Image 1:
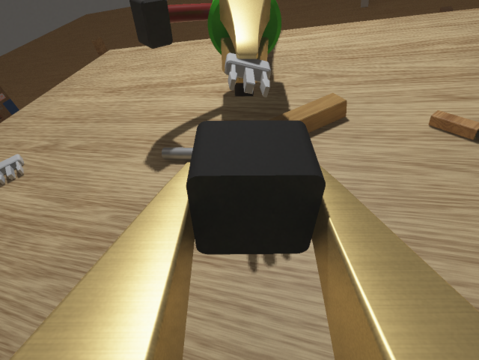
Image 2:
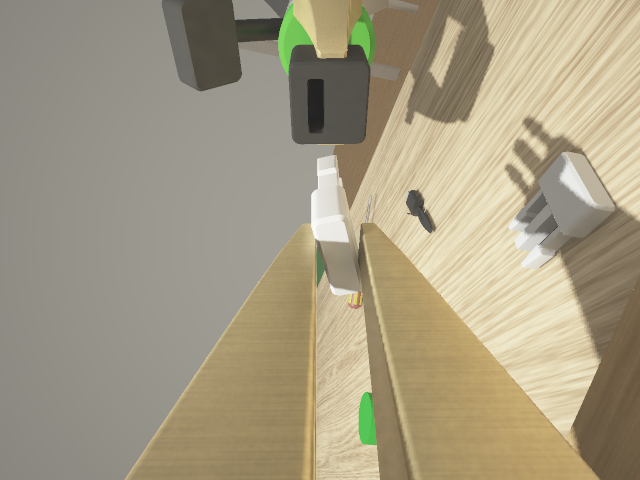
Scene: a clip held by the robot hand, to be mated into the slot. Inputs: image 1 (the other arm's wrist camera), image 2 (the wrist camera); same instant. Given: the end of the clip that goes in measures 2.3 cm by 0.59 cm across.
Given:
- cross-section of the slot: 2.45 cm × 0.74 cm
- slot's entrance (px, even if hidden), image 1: (252, 147)
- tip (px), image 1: (249, 88)
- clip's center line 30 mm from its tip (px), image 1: (247, 67)
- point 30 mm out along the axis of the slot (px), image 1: (249, 107)
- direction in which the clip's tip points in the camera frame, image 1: [0.02, 0.66, -0.75]
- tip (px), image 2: (333, 184)
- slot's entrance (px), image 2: (316, 107)
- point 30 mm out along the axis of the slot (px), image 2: (316, 137)
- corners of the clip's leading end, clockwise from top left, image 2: (317, 158), (335, 154), (348, 208), (331, 211)
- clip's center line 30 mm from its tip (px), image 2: (338, 244)
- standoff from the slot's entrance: 62.1 mm
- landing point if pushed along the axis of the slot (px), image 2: (328, 110)
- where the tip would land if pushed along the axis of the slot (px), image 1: (255, 160)
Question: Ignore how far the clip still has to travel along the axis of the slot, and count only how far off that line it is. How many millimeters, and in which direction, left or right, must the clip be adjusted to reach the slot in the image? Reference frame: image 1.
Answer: 0.9 mm, left
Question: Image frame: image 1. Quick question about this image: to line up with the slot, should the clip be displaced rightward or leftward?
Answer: It should be displaced leftward.
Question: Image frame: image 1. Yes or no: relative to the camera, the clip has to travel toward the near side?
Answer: Yes
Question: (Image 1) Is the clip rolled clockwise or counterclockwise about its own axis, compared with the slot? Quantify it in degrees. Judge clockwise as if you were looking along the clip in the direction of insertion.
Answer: counterclockwise, 13 deg
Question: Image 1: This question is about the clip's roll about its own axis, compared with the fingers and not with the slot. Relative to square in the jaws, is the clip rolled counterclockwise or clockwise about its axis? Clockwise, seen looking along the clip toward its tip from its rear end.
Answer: counterclockwise
